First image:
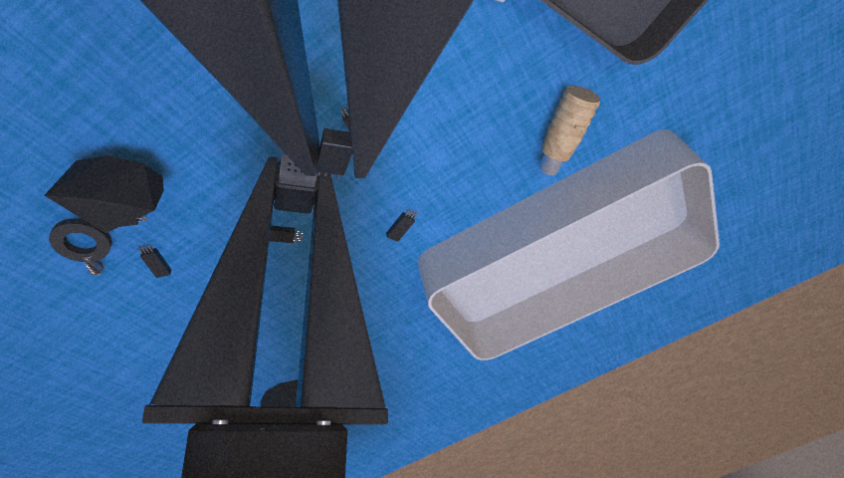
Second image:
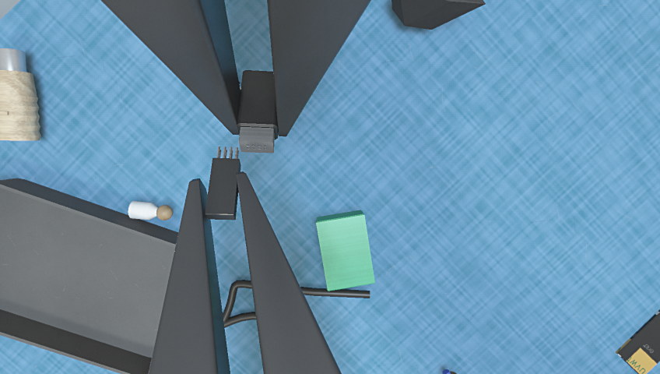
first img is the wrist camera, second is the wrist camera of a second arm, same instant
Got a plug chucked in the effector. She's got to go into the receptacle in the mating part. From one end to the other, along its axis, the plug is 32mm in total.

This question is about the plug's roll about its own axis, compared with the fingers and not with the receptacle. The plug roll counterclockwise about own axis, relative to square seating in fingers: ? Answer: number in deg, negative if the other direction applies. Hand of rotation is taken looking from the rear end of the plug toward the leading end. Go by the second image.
-1
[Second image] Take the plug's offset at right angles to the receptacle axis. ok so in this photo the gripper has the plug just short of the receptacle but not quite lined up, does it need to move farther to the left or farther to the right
farther to the right
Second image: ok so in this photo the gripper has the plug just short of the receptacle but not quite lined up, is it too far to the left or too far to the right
too far to the left
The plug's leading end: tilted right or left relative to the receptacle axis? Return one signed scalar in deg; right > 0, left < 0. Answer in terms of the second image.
0
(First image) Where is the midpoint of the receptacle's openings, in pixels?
(299, 167)
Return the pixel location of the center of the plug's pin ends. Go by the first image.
(328, 172)
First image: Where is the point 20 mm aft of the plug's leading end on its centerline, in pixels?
(334, 152)
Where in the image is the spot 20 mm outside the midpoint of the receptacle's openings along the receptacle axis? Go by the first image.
(302, 146)
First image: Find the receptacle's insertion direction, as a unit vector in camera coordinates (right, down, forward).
[-0.29, 0.27, 0.92]
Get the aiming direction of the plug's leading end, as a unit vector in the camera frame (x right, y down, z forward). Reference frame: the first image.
[-0.29, 0.27, 0.92]
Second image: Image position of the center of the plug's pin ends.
(228, 148)
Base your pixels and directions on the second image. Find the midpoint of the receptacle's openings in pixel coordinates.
(256, 147)
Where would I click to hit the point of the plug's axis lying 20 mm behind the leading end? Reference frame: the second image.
(223, 190)
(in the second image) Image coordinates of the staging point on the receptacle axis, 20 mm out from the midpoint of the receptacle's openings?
(253, 187)
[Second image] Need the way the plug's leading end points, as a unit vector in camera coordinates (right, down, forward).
[-0.01, -0.91, 0.42]
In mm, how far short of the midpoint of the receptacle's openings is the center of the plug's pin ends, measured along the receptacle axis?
2.2 mm
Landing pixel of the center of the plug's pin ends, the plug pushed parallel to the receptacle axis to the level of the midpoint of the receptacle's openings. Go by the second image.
(229, 144)
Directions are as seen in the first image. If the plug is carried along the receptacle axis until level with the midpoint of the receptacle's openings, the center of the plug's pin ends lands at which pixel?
(327, 175)
